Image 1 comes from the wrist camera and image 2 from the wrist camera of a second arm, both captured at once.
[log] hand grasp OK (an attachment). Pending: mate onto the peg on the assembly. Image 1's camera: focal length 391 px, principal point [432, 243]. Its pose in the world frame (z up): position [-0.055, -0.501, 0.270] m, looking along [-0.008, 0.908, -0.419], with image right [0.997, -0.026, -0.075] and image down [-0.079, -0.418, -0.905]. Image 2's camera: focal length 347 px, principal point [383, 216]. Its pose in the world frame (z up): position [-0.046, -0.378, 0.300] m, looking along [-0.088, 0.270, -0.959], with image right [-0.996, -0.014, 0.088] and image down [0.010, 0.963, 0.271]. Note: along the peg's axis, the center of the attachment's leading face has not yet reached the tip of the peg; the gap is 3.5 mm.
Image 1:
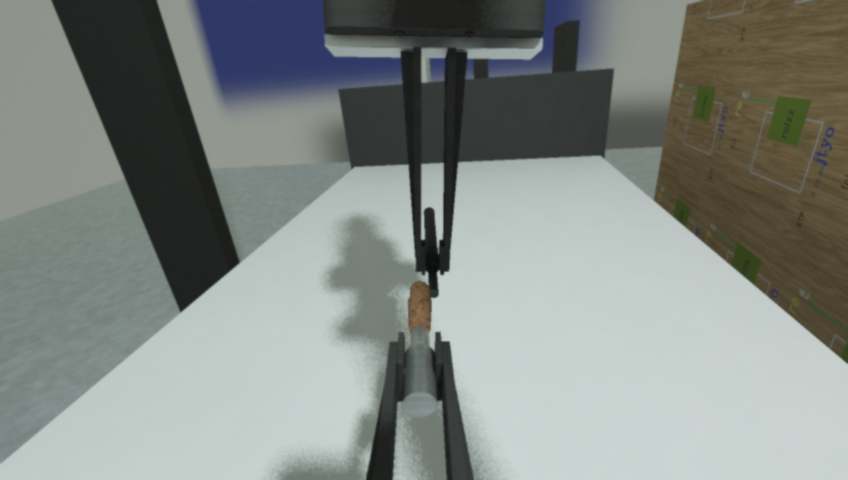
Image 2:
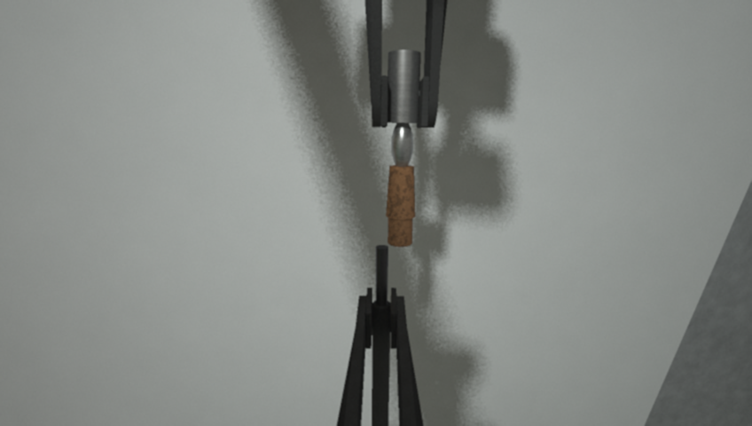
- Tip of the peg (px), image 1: [433, 293]
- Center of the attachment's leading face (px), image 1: [419, 289]
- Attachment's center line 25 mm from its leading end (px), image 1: [419, 319]
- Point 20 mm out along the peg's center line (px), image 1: [435, 317]
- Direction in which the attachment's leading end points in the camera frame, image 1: [-0.03, -0.45, 0.89]
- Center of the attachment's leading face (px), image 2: [399, 243]
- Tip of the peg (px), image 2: [382, 246]
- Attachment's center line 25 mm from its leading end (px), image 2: [401, 183]
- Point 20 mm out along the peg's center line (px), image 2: [382, 201]
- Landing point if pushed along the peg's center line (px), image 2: [399, 251]
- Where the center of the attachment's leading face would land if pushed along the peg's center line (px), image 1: [419, 285]
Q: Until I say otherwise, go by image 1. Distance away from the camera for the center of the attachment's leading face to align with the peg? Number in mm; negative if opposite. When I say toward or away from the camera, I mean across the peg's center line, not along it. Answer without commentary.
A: 6
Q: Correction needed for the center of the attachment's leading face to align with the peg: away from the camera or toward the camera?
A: Away
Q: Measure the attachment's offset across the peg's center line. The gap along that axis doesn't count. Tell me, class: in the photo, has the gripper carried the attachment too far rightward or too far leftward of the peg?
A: It has carried it too far leftward.
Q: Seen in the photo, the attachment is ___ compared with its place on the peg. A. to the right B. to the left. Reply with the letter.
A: B
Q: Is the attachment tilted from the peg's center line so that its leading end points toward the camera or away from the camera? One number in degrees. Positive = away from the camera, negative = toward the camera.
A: 0.0
